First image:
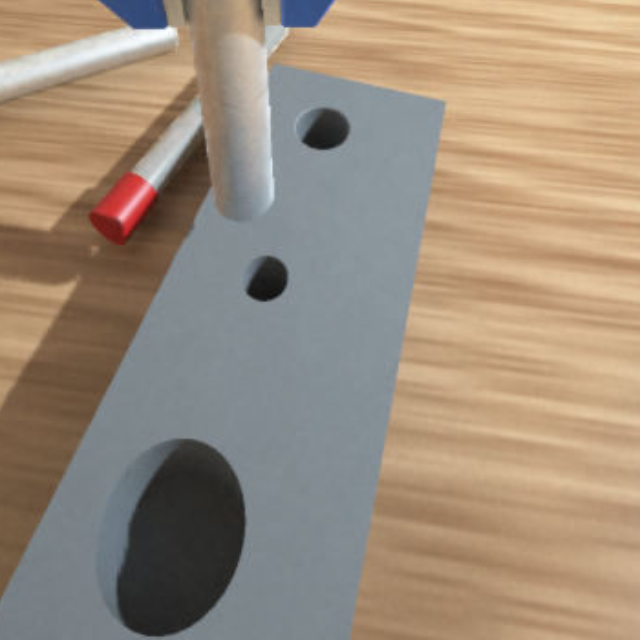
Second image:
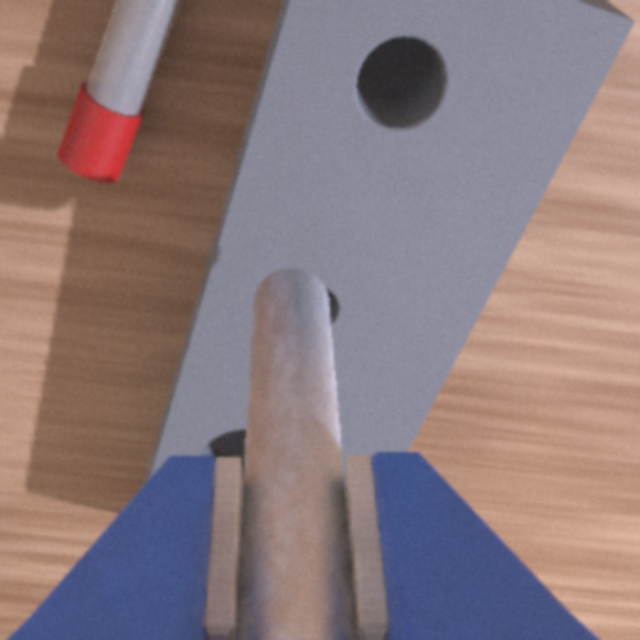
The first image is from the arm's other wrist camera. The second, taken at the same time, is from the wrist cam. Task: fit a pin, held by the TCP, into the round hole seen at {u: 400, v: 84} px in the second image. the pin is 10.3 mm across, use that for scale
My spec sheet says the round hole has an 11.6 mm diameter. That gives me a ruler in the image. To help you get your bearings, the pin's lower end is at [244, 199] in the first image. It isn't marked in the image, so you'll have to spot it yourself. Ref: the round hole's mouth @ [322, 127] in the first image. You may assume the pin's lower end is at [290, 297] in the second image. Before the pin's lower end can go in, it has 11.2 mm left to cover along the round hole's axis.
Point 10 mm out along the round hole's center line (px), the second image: [408, 108]
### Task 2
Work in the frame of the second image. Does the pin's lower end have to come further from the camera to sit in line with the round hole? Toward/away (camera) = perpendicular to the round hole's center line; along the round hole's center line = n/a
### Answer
No
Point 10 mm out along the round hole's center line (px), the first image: [322, 95]
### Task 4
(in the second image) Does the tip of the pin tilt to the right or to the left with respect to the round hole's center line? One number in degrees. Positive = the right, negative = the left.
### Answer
-1
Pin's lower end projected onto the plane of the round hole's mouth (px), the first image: [248, 235]
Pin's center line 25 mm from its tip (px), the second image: [292, 398]
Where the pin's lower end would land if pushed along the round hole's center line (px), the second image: [291, 261]
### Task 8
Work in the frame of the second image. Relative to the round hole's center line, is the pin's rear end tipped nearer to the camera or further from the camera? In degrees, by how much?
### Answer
1 deg nearer
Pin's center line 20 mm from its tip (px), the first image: [236, 122]
